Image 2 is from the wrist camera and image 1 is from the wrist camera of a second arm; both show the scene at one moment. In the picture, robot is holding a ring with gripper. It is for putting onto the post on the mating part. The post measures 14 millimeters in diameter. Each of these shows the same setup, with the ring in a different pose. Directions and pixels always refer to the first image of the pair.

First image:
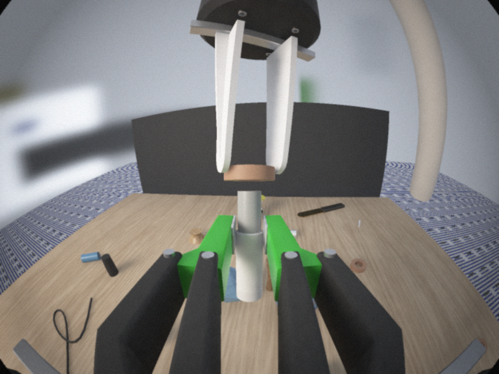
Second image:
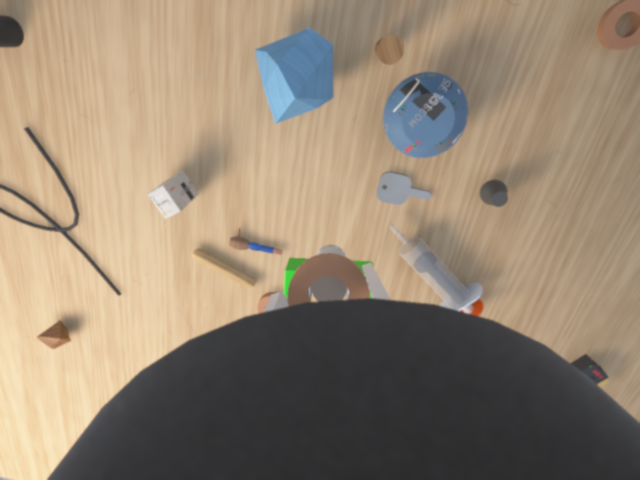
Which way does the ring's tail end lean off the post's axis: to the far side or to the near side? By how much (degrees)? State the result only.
0 degrees
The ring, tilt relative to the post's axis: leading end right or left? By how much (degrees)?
0 degrees
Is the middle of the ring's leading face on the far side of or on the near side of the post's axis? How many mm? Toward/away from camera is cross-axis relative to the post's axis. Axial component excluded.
0.0 mm
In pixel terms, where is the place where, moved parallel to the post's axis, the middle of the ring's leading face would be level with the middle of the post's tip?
(249, 191)

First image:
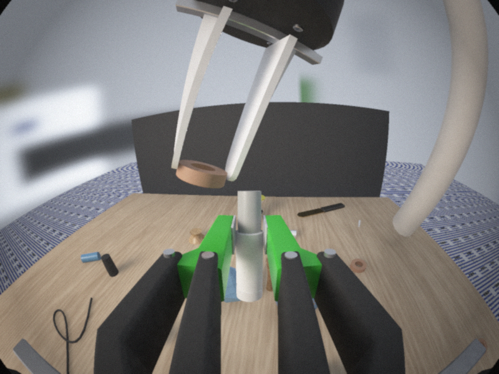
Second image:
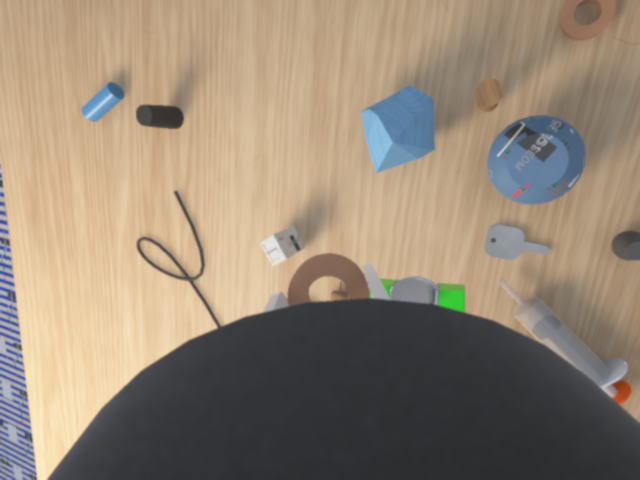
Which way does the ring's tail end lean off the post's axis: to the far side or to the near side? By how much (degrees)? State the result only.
Near side, 15 degrees
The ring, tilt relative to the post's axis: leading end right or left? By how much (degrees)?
Left, 15 degrees
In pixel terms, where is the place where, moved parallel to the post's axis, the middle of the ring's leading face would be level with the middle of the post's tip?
(200, 190)

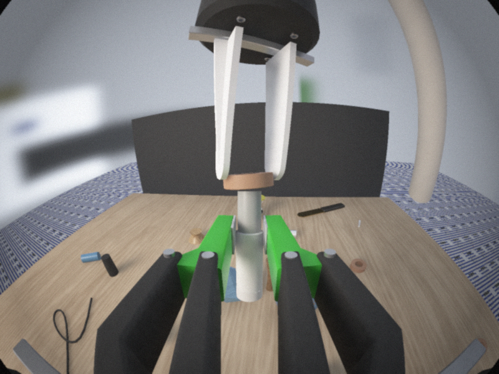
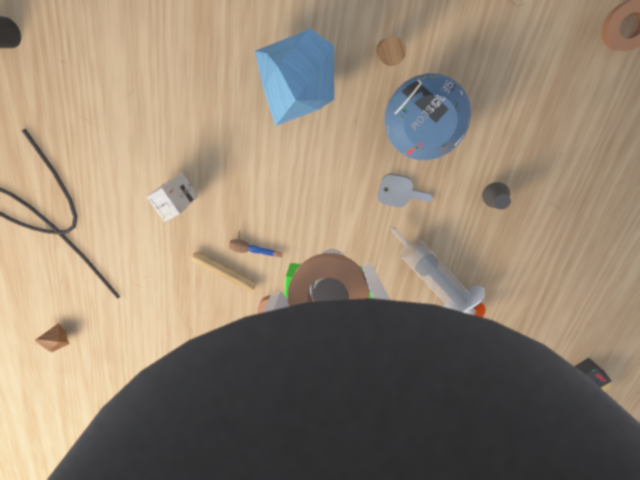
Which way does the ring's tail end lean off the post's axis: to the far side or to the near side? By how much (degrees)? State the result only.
Near side, 5 degrees
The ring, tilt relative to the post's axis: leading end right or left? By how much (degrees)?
Right, 4 degrees
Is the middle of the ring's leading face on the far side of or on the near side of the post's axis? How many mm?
Far side, 2.3 mm
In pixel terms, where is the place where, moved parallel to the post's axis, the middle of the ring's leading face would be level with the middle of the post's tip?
(248, 190)

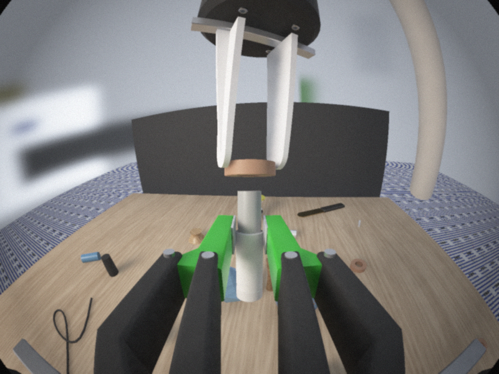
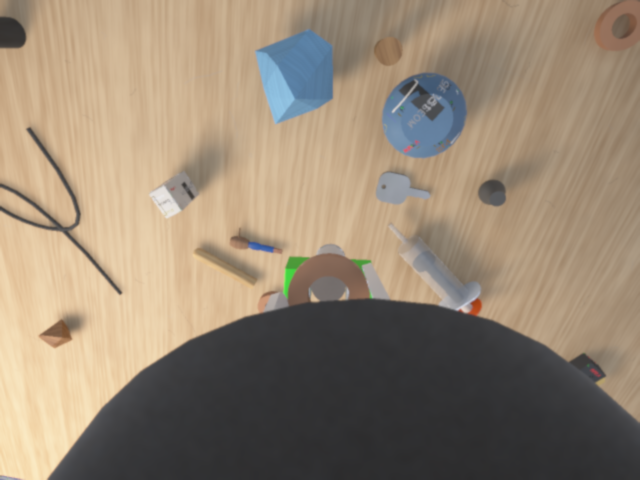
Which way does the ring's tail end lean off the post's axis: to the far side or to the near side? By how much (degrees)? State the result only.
0 degrees
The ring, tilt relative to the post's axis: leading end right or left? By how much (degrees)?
0 degrees
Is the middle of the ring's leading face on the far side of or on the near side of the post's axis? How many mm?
Near side, 0.2 mm
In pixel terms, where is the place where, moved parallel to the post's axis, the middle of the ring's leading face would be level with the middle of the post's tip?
(250, 191)
